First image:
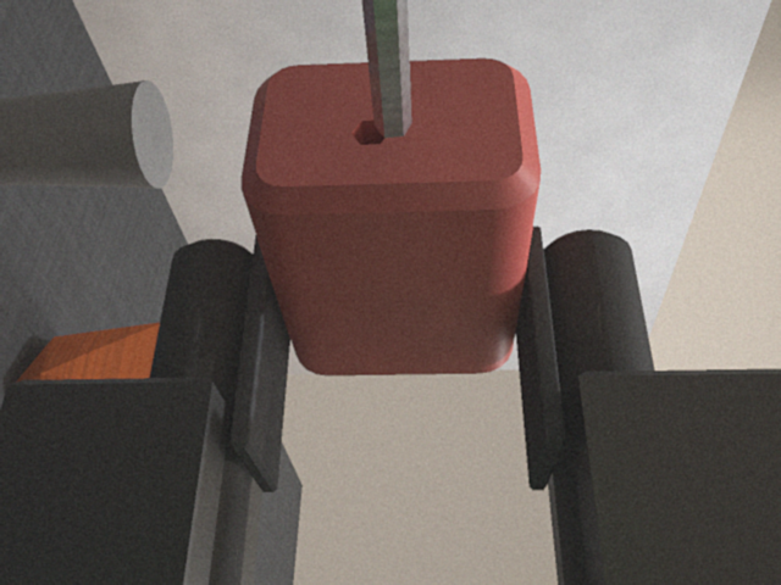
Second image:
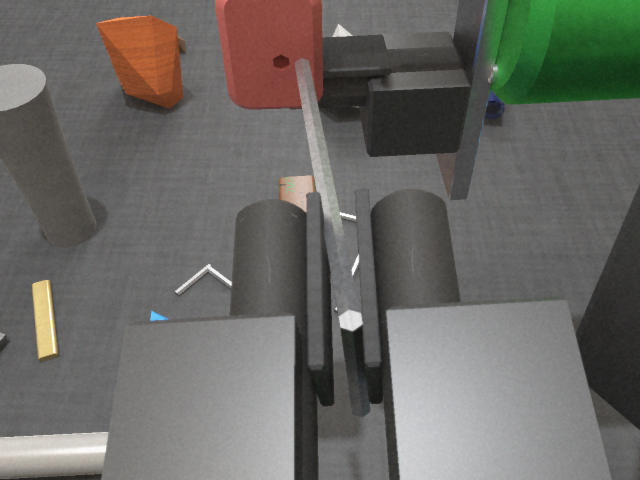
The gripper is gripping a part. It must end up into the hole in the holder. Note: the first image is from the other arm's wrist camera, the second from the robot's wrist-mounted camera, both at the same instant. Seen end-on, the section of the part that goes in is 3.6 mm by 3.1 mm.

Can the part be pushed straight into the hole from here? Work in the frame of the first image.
Not yet. Swing the part's back end 6 deg farther from the camera, pivoting on its leading end. Turn it 5 deg clockwise, as seen from its back end. Shift the part 2 mm left and 5 mm farther from the camera. Then guide it straight in.
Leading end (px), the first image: (393, 126)
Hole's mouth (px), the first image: (370, 132)
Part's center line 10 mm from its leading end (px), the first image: (387, 48)
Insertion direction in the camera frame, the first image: [0.05, 0.55, 0.83]
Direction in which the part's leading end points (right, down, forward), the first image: [0.05, 0.47, 0.88]
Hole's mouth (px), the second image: (281, 62)
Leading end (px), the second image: (302, 64)
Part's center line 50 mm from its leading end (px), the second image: (333, 231)
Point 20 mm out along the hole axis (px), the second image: (279, 116)
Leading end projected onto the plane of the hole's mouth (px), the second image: (302, 51)
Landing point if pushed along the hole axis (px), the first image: (395, 164)
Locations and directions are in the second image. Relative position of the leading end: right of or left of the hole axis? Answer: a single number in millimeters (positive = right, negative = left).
5
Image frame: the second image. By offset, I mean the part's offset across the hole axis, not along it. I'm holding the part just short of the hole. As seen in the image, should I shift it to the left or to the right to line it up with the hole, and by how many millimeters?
To the left, 5 mm
